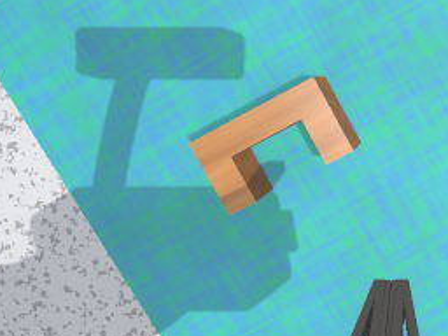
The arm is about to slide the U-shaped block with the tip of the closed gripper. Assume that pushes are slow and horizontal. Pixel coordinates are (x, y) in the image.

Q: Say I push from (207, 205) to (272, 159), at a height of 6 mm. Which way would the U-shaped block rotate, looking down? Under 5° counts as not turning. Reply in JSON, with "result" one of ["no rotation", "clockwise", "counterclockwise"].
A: {"result": "counterclockwise"}
